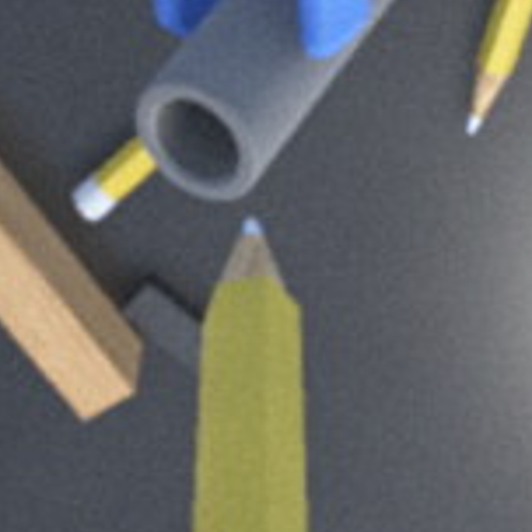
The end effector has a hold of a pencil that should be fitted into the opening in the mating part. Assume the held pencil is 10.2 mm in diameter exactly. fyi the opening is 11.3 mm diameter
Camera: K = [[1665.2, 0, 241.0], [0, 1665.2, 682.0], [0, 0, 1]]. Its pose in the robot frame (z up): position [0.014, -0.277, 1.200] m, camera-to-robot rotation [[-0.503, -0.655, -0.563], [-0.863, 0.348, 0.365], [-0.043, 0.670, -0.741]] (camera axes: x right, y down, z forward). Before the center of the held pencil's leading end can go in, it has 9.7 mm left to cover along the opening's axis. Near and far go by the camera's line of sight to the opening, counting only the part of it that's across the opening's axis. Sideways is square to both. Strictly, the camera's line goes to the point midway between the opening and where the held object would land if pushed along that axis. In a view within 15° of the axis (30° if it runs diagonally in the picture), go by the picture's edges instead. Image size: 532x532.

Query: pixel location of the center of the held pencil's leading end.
[251, 222]
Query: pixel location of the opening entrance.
[194, 143]
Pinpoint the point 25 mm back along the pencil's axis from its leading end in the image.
[250, 345]
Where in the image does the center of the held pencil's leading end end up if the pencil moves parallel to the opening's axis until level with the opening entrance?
[291, 169]
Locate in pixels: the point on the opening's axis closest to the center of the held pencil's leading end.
[153, 194]
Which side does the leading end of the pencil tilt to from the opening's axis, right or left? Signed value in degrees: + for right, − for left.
-16
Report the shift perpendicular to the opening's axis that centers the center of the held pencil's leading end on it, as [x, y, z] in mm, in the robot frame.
[6.1, 9.6, -5.6]
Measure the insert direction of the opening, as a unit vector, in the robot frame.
[0.00, -0.50, -0.87]
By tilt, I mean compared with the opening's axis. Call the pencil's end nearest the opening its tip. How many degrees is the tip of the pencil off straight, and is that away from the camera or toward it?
27°, away from the camera
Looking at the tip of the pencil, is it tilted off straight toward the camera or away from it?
Away
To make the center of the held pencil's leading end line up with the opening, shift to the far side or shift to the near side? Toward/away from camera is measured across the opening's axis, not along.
Far side
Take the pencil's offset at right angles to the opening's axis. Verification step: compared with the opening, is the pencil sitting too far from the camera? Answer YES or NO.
NO
